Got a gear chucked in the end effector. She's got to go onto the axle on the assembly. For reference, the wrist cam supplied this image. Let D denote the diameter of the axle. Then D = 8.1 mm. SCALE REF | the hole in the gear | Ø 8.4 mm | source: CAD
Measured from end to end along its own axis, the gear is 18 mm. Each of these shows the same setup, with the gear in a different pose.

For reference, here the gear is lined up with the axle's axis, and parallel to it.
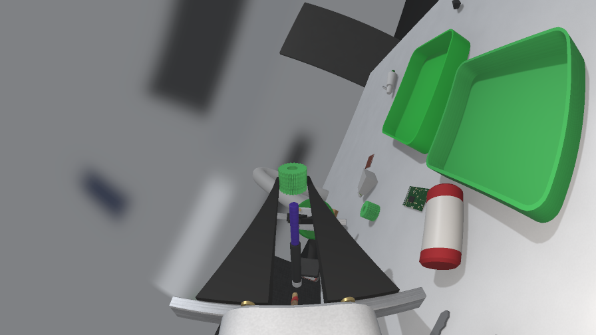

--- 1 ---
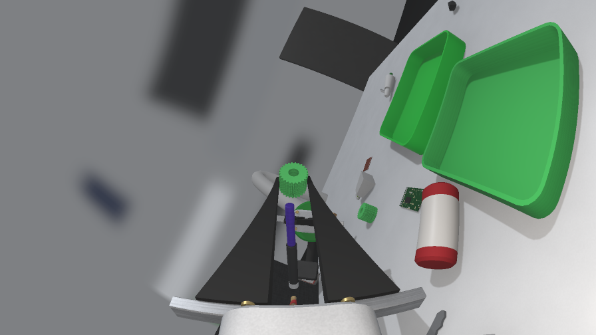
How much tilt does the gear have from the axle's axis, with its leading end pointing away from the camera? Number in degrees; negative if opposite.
24

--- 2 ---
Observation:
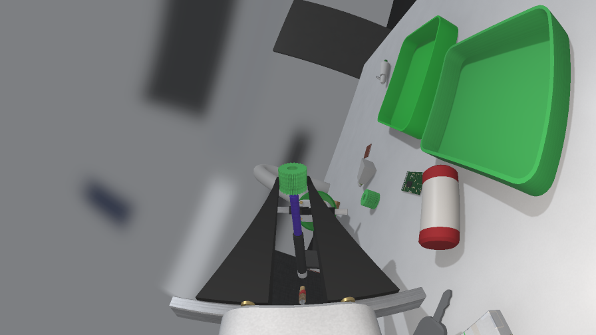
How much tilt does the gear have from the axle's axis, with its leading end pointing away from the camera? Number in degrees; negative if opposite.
-1

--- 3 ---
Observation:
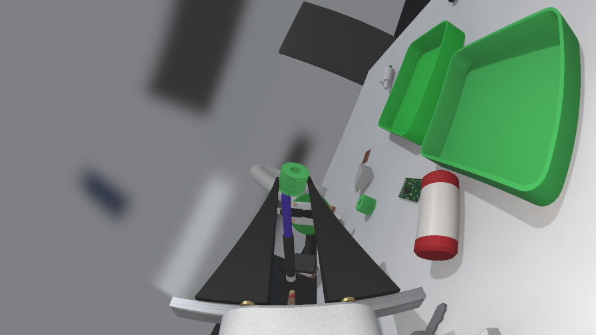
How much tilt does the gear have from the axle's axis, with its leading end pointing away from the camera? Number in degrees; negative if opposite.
10

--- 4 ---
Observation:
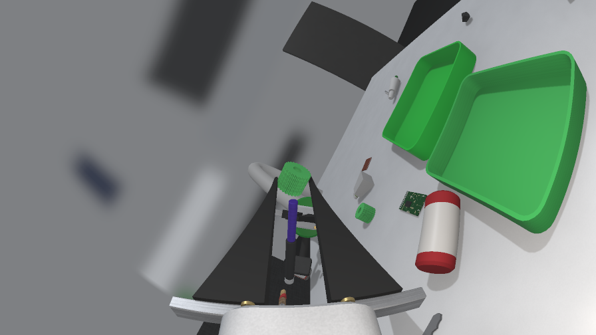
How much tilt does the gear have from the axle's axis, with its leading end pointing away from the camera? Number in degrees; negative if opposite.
2
